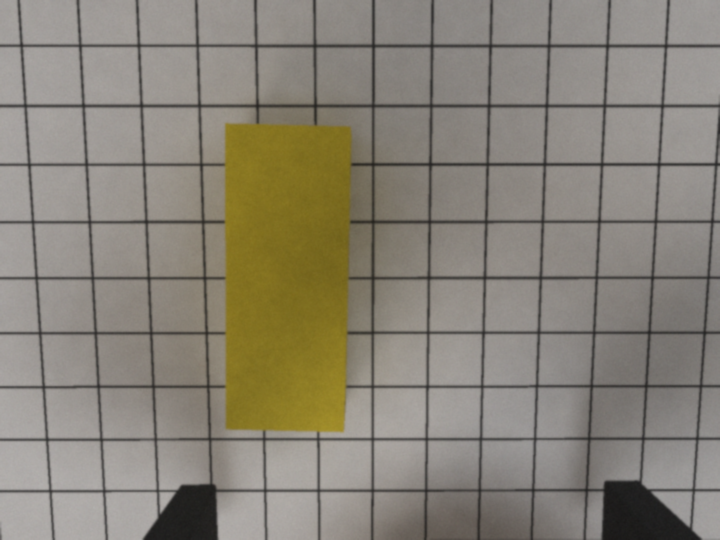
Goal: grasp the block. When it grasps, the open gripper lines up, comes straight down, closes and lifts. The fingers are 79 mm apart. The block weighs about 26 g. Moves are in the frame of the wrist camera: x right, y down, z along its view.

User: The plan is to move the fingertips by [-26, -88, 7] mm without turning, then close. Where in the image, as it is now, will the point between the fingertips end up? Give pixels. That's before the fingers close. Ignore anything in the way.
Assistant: [289, 116]

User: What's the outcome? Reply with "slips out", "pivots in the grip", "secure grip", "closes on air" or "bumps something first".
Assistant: secure grip

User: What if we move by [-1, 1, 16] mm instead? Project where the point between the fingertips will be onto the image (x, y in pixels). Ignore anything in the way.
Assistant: [399, 508]
